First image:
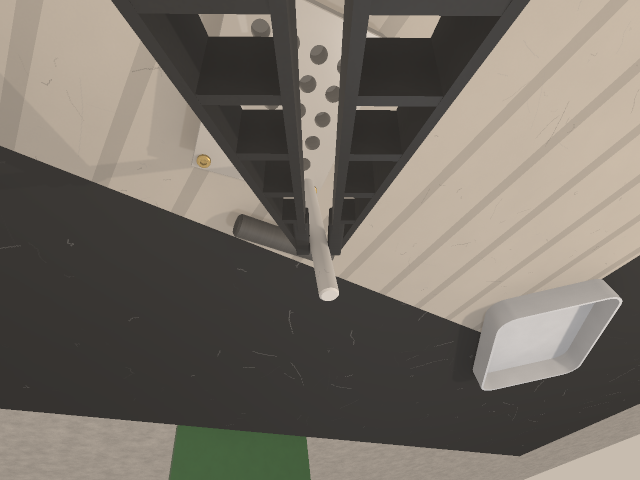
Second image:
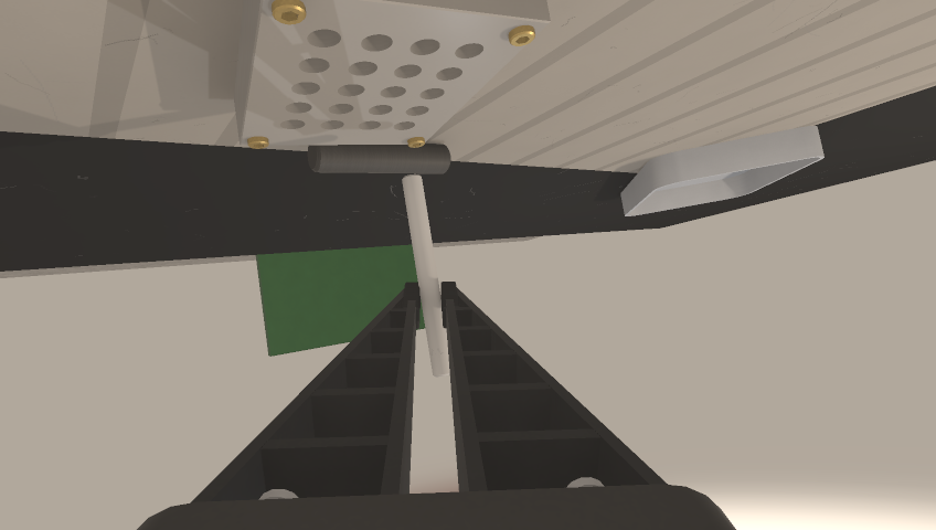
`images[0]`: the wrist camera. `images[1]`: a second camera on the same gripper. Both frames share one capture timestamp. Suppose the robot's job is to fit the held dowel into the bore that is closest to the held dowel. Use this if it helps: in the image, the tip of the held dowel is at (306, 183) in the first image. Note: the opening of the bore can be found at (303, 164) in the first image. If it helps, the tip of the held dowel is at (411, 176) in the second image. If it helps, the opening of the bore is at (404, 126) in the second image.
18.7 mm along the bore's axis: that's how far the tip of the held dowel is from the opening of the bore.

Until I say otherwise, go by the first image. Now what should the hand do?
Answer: It's lined up and straight, so slide it straight in.

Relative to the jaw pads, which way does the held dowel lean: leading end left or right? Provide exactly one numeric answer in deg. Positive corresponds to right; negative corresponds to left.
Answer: -8.1

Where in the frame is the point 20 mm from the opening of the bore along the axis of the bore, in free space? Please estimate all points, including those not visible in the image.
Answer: (307, 185)

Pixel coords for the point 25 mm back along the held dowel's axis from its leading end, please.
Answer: (313, 215)

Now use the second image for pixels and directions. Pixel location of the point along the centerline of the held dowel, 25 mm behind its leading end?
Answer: (422, 245)

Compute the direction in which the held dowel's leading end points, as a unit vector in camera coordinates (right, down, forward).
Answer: [-0.16, -0.98, 0.09]

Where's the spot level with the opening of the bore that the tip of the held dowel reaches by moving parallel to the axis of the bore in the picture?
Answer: (403, 126)

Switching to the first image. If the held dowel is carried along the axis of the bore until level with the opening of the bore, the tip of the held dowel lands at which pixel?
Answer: (302, 164)

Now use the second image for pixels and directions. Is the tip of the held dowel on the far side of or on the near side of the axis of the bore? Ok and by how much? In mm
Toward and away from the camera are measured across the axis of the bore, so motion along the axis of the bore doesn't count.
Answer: 0.1 mm to the near side

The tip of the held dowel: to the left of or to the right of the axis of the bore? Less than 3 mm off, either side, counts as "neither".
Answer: neither
